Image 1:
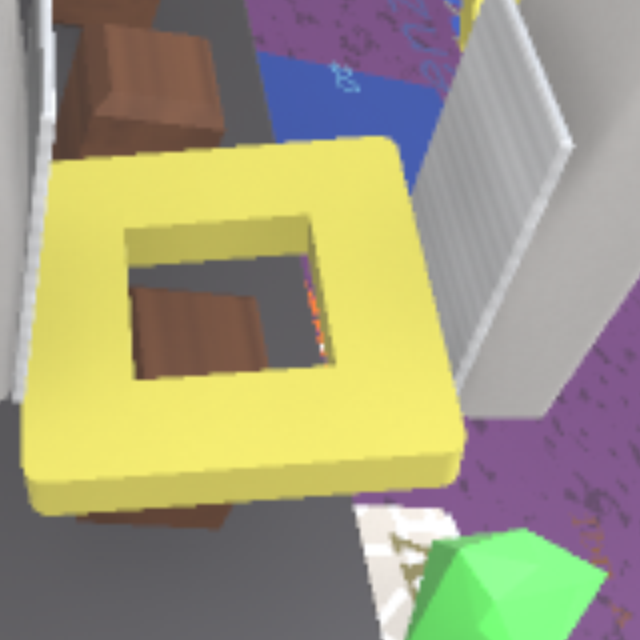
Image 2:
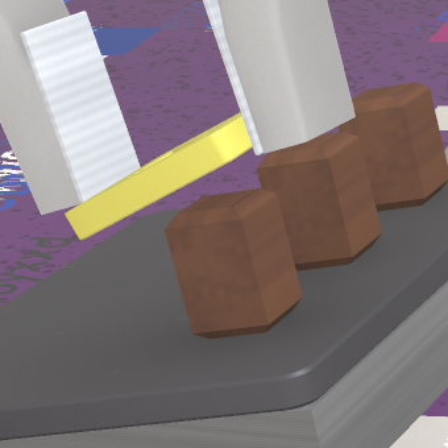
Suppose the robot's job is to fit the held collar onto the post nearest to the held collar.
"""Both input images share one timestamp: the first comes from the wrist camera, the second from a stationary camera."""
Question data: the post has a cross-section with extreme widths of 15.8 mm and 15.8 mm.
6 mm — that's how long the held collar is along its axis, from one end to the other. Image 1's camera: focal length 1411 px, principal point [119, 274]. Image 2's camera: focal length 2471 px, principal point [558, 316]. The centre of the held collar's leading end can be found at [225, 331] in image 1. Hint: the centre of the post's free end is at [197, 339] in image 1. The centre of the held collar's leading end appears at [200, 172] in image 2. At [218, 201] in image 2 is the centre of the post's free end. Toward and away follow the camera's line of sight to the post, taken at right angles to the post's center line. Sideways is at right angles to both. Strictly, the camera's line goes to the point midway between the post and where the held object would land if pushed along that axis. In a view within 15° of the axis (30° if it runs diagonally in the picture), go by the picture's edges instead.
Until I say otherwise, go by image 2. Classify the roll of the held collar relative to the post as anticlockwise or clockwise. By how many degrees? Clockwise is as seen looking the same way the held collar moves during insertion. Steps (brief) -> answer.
Across its leading end, its midline runs from [126, 211] to [277, 131]
Matched to the post, that would run from [125, 212] to [278, 130]
So it's rolled about 2° clockwise
Answer: 2° clockwise
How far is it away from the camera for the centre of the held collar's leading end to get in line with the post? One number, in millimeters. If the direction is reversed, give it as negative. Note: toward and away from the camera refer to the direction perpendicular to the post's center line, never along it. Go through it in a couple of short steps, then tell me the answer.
Image 2: leading end at [200, 172], post at [218, 201]
Image 1: leading end at [225, 331], post at [197, 339]
Let g be the gap along the axis, d the offset away from image 2's camera, and s the offset to the right in image 2
s ≈ -1.8 mm
In image 2 it looks 5.8 mm out along the axis: 0.98 g + 0.2 d = 5.8
In image 1 it looks 2.1 mm across the axis (right is positive): -0.81 d + 0.58 s = 2.1
Solving: g = 6.7 mm, d = -3.9 mm
Answer: 3.9
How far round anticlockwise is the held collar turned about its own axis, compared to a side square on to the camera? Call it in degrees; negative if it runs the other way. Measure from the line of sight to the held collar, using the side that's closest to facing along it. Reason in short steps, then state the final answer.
Across its leading end, its midline runs from [126, 211] to [277, 131]
Square to the camera, that would run from [112, 222] to [288, 122]
So it's rolled about 33° clockwise
Answer: -33
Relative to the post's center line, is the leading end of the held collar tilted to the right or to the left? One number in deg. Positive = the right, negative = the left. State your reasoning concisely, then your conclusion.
Leading end at [200, 172]
10 mm back along its center line: [172, 124]
If it were straight, that would be at [186, 119]
The difference has a component of 14.8 px to the left
At about 5.6 px/mm, that's 14.8 / 5.6 = 2.6 mm
Its back end leans asin(2.6 / 10) = 15° that way, so its leading end points to the right
Answer: 15
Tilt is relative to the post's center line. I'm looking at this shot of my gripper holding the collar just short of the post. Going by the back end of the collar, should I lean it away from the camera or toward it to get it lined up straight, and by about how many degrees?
Toward the camera, 8°
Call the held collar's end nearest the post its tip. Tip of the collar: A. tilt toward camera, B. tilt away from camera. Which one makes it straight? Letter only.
B
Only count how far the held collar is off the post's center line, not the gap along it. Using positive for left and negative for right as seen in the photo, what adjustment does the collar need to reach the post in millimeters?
-1.8 mm
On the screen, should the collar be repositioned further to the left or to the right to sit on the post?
It should be repositioned further to the right.
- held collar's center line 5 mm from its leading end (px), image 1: [224, 298]
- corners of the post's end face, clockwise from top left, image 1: [134, 287], [246, 298], [263, 392], [145, 383]
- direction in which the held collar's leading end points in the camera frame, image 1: [0.07, 0.64, 0.77]
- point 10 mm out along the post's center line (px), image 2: [204, 149]
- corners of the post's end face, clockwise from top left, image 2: [175, 214], [203, 196], [260, 188], [233, 206]
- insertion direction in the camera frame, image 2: [0.21, 0.94, 0.27]
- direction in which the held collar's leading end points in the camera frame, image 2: [0.48, 0.86, 0.16]
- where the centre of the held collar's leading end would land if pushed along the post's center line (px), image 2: [209, 207]
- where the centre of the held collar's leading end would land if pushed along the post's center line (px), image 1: [205, 374]
